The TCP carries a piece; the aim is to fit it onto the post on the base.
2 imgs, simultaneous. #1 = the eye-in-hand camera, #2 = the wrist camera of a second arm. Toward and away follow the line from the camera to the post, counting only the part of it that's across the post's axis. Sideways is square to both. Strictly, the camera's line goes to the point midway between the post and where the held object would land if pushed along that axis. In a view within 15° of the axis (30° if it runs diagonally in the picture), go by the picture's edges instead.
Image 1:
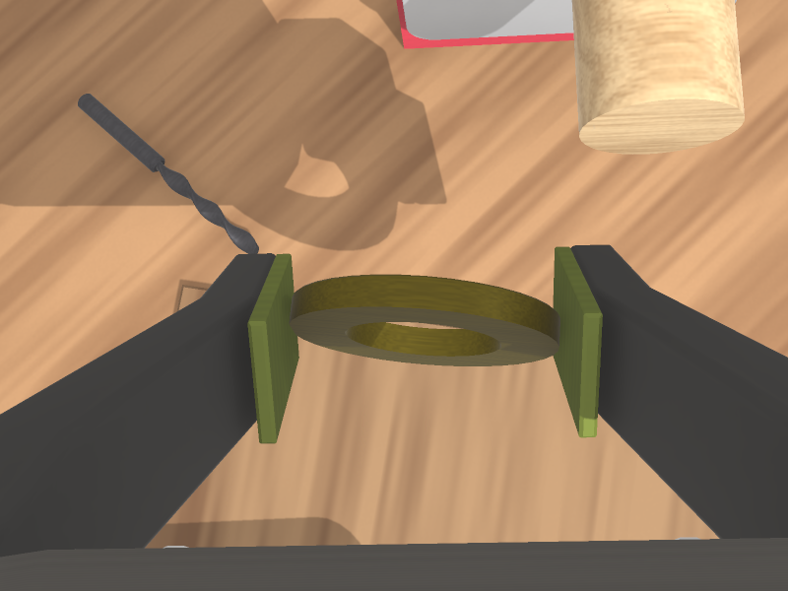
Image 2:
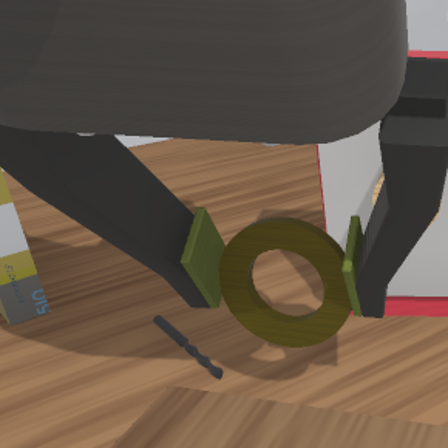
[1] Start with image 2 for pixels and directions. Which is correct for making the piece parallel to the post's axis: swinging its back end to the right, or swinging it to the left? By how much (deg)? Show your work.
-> Leading end at (290, 280)
10 mm back along its center line: (277, 294)
If it were straight, that would be at (281, 297)
The difference has a component of 4.4 px to the left
At about 3.49 px/mm, that's 4.4 / 3.49 = 1.3 mm
Its back end leans asin(1.3 / 10) = 7° that way, so its leading end points to the right
Answer: right, 7°
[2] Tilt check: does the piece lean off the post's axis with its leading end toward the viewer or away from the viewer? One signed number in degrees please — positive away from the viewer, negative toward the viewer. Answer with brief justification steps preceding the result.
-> If it were straight, the piece would be seen about 34° from end-on
It's seen about 33° from end-on
Its back end leans 34 - 33 = 1° toward the viewer, so its leading end points away from the viewer
Answer: 1
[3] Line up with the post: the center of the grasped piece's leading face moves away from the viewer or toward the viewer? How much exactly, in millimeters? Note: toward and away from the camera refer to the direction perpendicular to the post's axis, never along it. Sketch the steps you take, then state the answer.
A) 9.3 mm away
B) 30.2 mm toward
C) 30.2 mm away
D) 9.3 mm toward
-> Image 2: leading end at (290, 280), post at (406, 201)
Image 1: leading end at (425, 311), post at (660, 128)
Let g be the gap along the axis, d the offset away from image 2's camera, and s the offset to the right in image 2
s ≈ -24.0 mm
In image 2 it looks 33.1 mm out along the axis: 0.4 g + 0.91 d + 0.13 s = 33.1
In image 1 it looks 24.1 mm out along the axis: 0.95 g + 0.26 d + 0.19 s = 24.1
Solving: g = 21.9 mm, d = 30.2 mm
Answer: B
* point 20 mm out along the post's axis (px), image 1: (669, 268)
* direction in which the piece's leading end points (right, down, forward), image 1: [0.09, -0.97, 0.25]
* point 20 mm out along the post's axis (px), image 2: (399, 227)
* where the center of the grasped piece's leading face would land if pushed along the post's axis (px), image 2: (307, 248)
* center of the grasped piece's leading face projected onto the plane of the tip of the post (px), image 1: (422, 175)
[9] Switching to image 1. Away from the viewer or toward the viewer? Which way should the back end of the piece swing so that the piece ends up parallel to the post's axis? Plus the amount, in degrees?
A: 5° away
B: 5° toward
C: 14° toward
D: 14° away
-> A
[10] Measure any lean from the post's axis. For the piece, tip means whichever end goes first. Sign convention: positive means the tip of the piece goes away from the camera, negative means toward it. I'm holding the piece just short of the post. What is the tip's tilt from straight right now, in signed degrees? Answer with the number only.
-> 5
